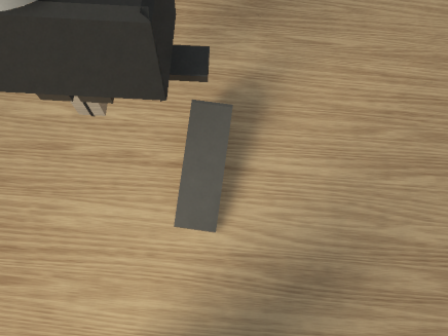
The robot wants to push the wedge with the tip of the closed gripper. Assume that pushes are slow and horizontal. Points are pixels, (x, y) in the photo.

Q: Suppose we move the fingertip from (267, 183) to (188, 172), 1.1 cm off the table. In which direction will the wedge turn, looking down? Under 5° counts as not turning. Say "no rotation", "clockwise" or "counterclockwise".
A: clockwise
